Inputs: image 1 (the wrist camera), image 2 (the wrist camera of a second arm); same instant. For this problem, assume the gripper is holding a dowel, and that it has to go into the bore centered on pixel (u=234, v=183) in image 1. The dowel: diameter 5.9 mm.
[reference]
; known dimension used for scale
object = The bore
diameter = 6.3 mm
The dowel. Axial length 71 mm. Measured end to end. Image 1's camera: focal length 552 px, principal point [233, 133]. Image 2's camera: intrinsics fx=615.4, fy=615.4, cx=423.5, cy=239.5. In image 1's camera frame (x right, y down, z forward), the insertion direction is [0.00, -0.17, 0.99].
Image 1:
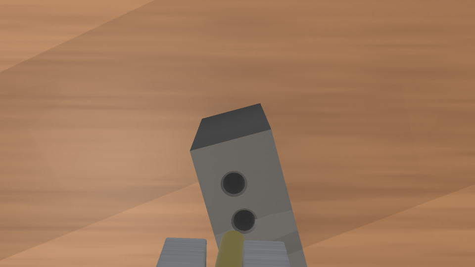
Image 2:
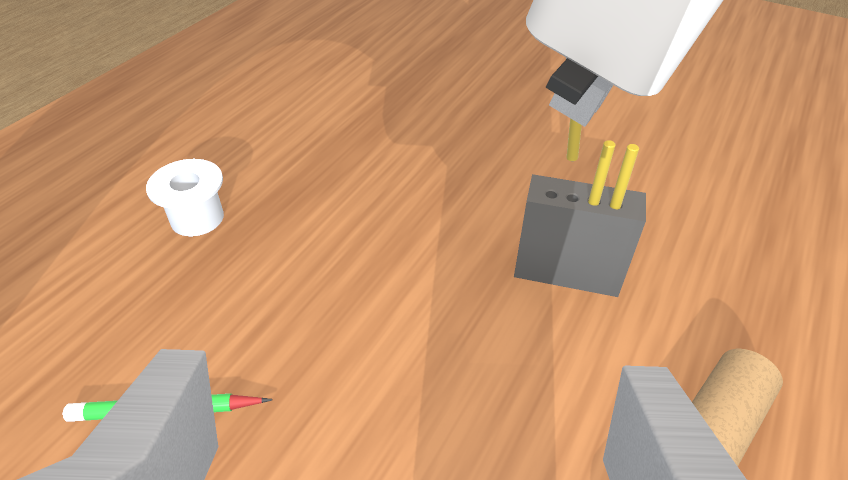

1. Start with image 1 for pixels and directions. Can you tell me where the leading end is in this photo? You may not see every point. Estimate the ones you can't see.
[233, 241]
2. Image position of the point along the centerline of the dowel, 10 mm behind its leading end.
[231, 254]
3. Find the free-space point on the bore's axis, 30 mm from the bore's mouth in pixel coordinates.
[234, 217]
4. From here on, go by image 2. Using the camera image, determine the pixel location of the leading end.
[572, 158]
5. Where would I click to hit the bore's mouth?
[551, 193]
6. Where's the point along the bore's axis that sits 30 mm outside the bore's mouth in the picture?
[560, 149]
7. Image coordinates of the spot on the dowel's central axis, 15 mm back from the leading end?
[574, 134]
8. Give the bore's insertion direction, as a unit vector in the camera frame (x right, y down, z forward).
[-0.01, 0.70, 0.71]
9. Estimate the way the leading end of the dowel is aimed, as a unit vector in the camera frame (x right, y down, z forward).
[0.09, 0.70, 0.71]
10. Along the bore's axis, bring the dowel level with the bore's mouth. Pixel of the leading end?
[563, 198]
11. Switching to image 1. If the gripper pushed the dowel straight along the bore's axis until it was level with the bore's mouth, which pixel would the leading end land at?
[233, 207]
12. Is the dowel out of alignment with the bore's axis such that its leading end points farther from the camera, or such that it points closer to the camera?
farther
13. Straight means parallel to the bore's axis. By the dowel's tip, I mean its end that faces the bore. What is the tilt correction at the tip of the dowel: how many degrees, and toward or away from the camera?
5° toward the camera
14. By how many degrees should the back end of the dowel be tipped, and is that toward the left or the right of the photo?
2°, toward the right.
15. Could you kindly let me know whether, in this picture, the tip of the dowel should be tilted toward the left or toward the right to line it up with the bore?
The tip should be tilted toward the left.
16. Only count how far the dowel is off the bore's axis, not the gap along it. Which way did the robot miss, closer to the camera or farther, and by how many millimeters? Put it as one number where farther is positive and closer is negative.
+6.8 mm
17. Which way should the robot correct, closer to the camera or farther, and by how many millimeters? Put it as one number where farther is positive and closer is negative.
-6.8 mm
